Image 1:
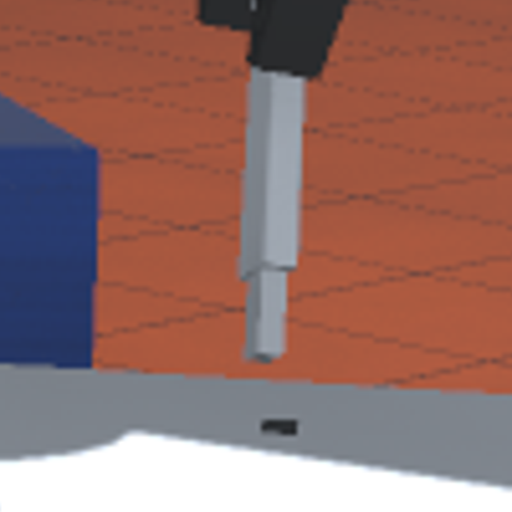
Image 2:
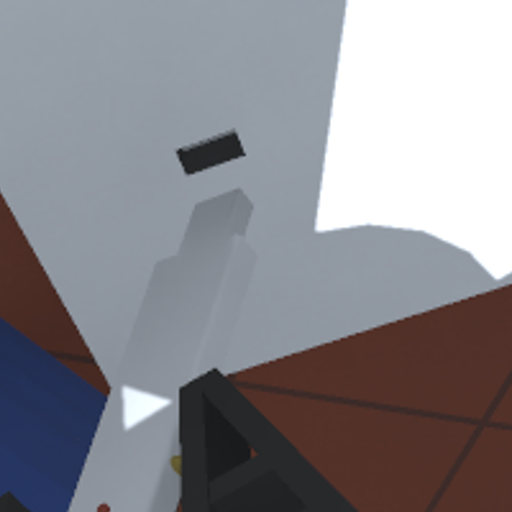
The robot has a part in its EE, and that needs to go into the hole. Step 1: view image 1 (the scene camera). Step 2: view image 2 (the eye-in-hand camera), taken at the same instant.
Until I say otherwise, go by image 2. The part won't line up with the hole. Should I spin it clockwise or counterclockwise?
Spin it 15° clockwise.
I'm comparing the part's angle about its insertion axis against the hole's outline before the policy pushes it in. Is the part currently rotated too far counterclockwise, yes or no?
Yes.
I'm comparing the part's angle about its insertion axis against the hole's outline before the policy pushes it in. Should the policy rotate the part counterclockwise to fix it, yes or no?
No.
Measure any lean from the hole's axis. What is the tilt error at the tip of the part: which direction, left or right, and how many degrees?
Right, 20°
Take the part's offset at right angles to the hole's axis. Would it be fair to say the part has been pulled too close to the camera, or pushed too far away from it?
pushed
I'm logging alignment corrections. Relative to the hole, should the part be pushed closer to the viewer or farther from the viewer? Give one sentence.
It should be pushed closer to the viewer.
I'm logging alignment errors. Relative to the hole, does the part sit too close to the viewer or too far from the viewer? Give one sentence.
It sits too far from the viewer.
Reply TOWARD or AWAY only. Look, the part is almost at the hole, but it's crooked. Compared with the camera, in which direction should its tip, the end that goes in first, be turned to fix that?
AWAY
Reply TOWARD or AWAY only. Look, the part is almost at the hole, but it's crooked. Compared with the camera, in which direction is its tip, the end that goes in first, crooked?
TOWARD
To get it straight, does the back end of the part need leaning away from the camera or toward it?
Toward the camera
